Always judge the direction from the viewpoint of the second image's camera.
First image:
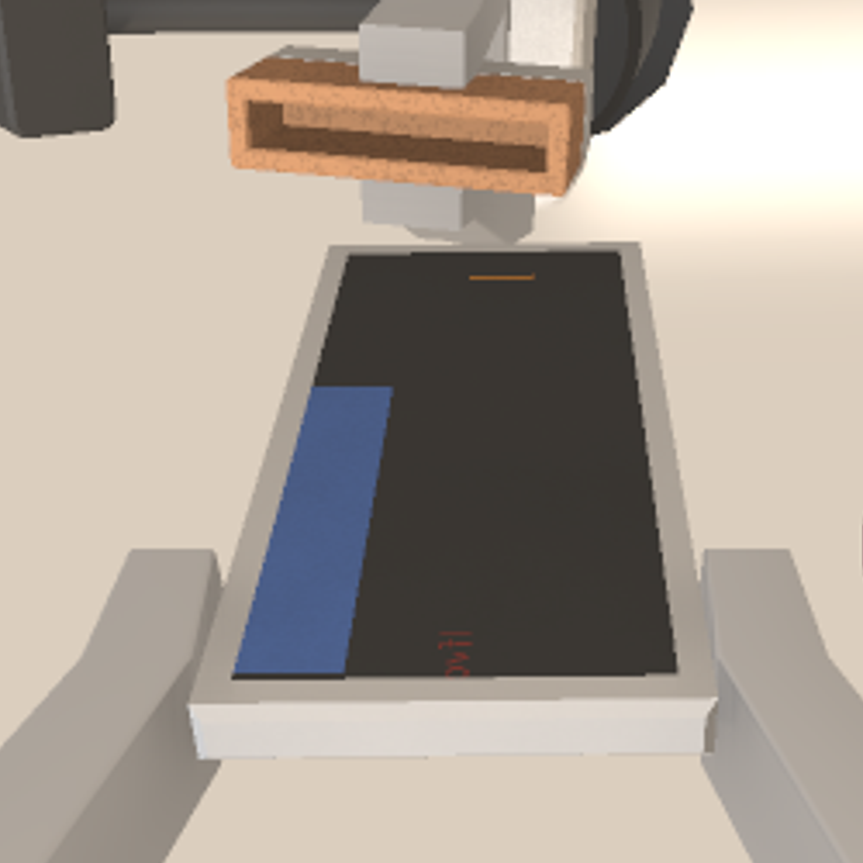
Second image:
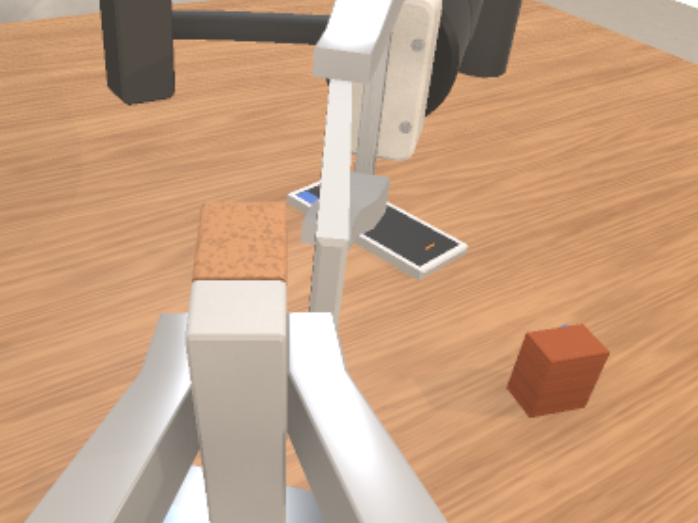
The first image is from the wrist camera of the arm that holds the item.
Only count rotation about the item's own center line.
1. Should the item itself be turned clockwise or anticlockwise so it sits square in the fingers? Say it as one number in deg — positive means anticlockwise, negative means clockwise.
1
